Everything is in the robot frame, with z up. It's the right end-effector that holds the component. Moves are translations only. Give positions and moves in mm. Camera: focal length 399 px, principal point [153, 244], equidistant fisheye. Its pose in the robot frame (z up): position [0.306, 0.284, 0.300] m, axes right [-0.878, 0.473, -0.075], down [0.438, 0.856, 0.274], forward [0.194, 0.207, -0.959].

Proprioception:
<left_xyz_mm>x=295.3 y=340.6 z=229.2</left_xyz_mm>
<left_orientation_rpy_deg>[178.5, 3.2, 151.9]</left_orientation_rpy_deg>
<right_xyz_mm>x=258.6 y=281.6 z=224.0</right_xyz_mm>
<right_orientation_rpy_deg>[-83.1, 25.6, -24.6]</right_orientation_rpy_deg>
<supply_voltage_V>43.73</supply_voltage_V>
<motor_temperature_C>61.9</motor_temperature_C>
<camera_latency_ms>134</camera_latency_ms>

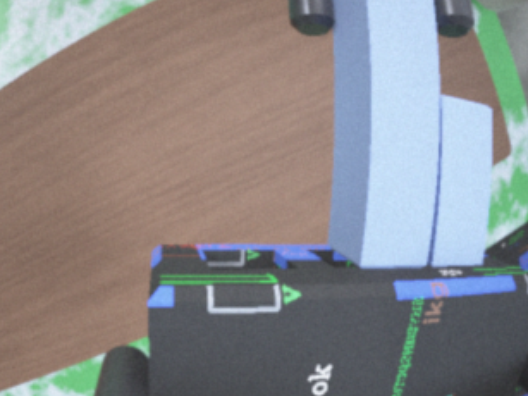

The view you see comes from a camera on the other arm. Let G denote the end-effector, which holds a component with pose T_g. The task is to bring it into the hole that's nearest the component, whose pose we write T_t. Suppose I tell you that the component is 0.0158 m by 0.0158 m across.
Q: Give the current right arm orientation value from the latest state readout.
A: [-83.1, 25.6, -24.6]
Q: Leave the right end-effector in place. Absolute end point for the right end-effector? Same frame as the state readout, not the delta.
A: x=258.6 y=281.6 z=224.0
